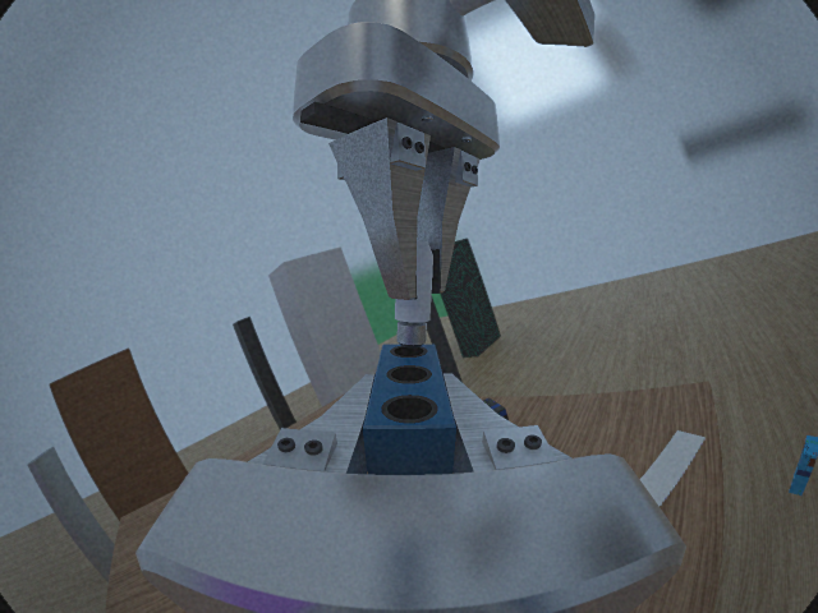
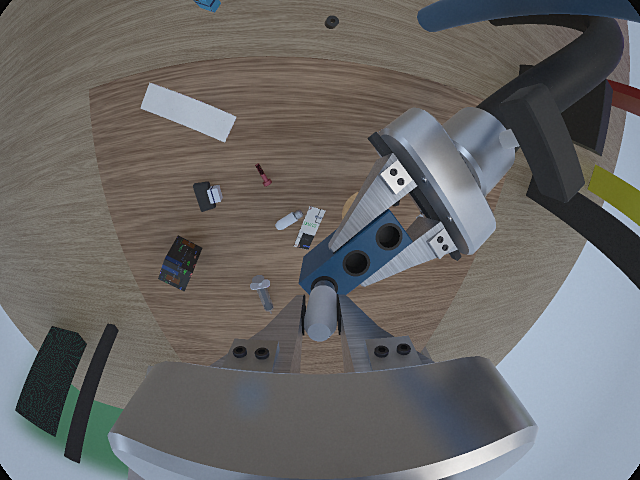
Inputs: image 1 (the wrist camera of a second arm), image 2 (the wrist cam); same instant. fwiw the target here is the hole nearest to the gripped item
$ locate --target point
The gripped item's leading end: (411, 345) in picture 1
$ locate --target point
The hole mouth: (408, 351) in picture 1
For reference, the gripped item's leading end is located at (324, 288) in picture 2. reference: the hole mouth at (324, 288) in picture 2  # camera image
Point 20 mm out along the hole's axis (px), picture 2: (325, 301)
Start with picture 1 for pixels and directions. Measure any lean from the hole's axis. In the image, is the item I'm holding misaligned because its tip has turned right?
No
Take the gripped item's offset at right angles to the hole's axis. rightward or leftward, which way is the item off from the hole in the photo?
rightward
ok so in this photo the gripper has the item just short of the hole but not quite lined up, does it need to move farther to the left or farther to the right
farther to the left
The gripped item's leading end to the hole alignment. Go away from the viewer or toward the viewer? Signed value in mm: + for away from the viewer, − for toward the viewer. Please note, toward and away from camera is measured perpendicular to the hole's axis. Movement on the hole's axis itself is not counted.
1
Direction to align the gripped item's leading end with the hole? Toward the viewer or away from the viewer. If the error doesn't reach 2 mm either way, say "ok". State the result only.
ok
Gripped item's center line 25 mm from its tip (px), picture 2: (322, 305)
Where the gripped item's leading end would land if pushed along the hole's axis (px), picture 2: (324, 286)
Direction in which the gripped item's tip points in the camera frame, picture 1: [-0.04, 0.99, 0.15]
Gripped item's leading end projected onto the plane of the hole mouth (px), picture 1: (411, 351)
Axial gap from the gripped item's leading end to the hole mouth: 4 mm
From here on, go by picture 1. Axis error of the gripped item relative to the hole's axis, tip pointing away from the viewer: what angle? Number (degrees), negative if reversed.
-3
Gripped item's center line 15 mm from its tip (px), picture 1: (412, 316)
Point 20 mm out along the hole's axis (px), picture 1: (408, 313)
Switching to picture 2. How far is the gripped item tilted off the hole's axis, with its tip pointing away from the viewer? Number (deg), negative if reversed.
1
